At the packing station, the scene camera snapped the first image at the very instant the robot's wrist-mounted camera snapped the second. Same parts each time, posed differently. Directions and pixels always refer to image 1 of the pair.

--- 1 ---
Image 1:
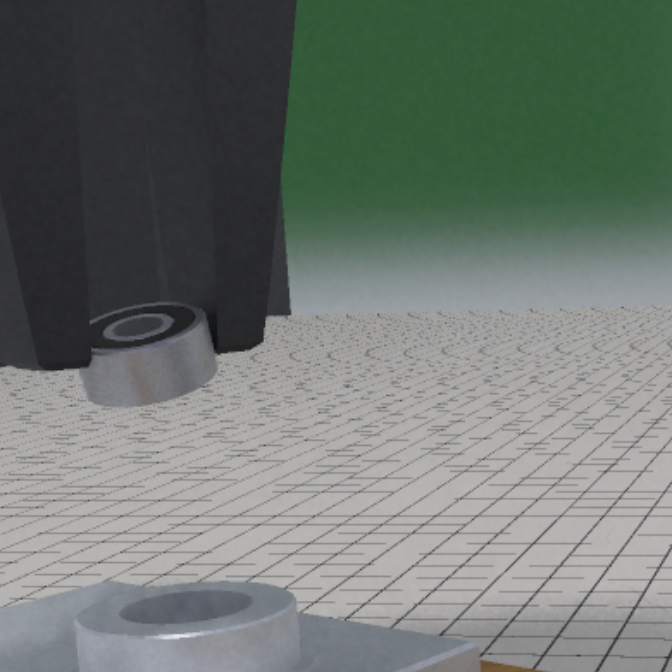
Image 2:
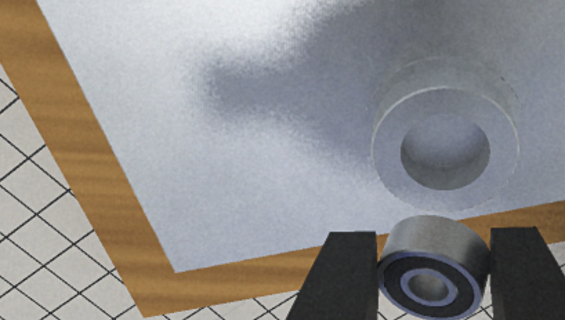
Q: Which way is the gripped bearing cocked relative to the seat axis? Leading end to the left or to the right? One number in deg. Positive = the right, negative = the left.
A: 8

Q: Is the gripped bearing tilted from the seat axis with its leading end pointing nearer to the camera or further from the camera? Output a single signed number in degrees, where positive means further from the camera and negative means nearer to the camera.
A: 16

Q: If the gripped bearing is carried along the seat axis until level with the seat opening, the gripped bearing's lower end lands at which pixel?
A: (173, 609)

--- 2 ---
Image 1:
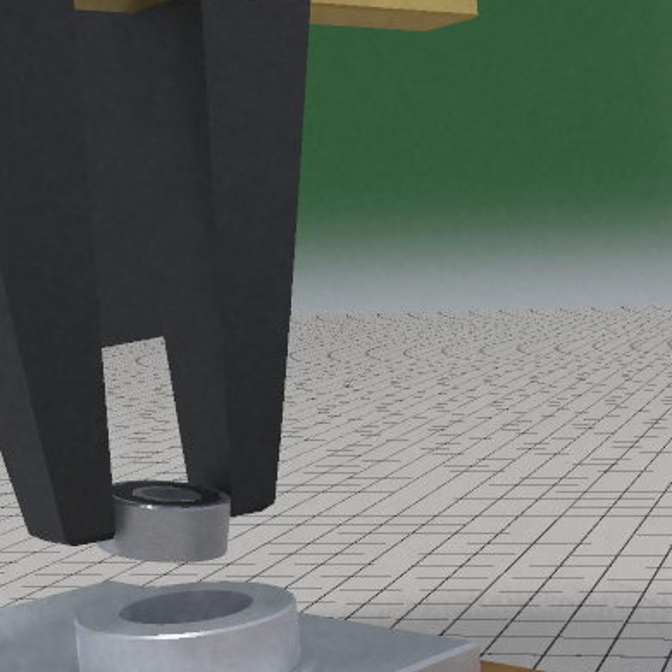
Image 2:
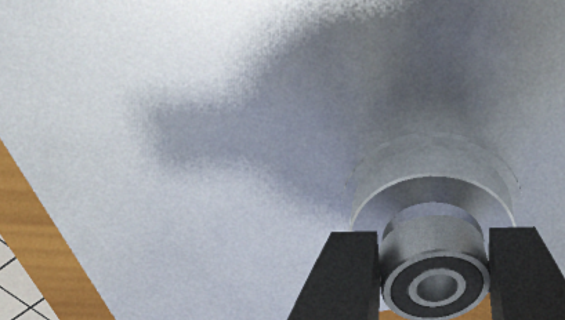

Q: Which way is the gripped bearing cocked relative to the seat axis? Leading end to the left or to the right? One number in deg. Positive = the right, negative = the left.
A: -9

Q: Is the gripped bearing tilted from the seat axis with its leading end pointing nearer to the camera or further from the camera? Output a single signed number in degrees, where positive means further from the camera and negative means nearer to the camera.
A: 3

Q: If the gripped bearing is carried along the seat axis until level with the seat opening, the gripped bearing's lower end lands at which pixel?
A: (168, 601)

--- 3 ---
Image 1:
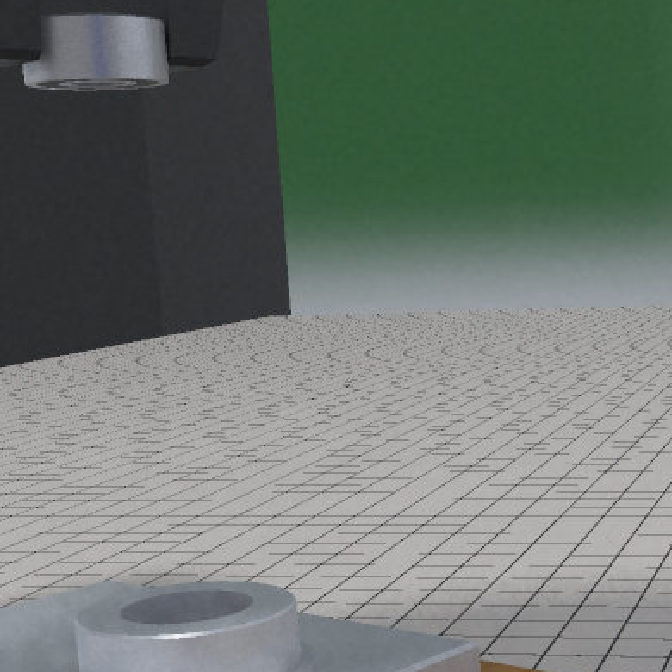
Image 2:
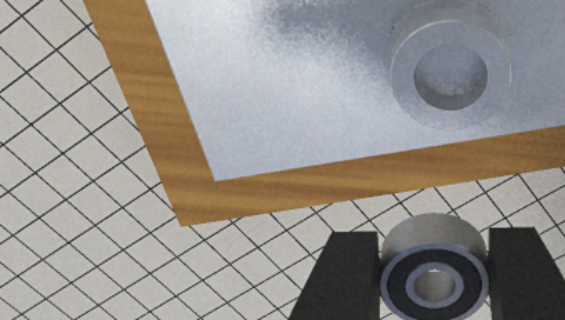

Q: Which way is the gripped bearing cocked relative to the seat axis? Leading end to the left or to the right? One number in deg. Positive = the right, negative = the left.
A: 0

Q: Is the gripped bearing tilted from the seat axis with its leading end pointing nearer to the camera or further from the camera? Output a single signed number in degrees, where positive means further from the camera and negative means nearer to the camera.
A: 0

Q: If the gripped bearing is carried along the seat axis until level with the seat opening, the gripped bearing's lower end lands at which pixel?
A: (150, 613)

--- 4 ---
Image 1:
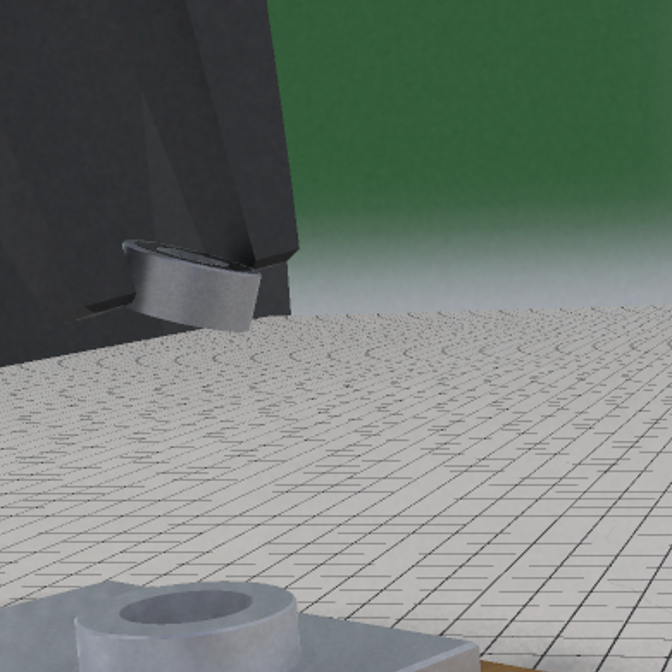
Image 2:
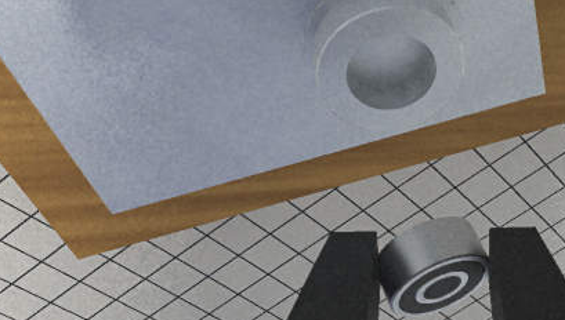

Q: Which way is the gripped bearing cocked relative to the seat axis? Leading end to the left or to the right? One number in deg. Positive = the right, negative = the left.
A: -16

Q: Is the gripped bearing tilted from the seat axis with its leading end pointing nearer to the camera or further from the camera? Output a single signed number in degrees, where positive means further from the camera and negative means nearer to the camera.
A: 5

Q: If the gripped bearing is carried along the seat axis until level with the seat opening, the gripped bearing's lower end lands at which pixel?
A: (209, 616)

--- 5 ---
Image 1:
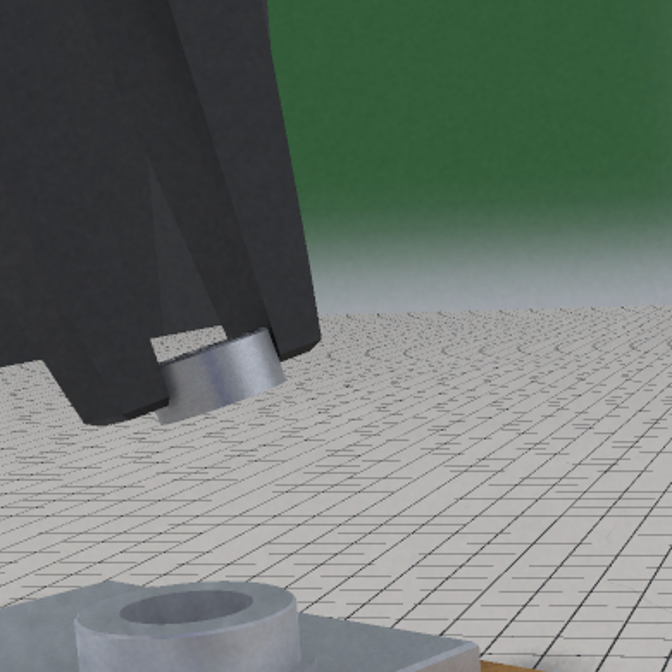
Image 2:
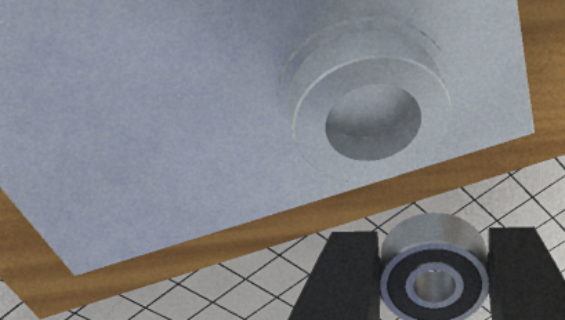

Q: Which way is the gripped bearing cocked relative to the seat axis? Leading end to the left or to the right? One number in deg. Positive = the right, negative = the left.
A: 16

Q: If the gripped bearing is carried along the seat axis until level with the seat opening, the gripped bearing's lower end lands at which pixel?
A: (241, 607)

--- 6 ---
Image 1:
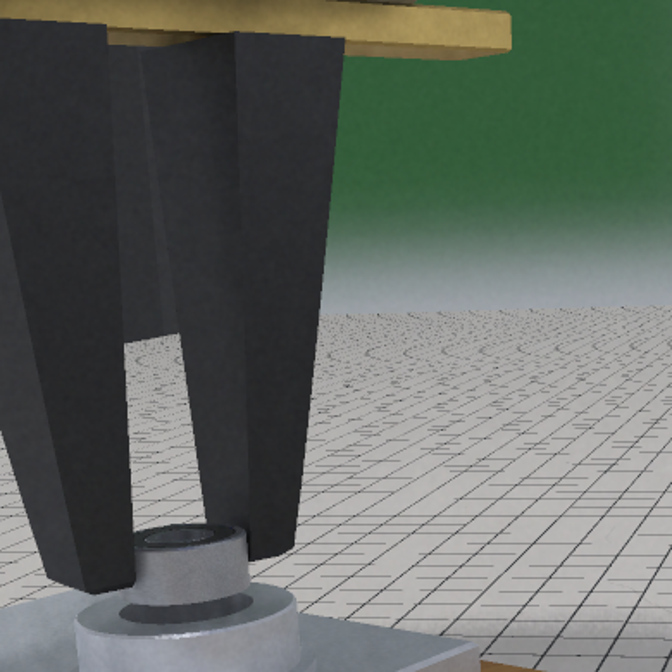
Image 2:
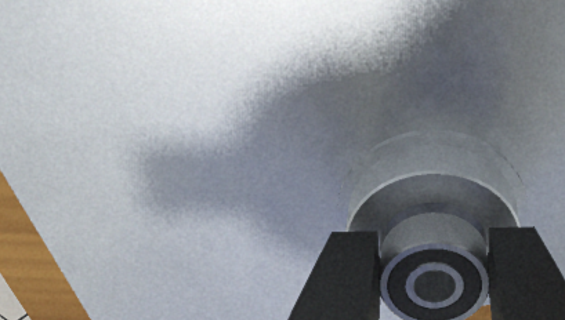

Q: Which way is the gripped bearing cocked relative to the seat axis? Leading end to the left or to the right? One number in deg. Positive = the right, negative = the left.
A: 0

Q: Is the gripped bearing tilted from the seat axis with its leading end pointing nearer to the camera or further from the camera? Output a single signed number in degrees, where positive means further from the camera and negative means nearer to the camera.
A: 0

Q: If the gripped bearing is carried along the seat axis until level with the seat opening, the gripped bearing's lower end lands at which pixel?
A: (186, 606)
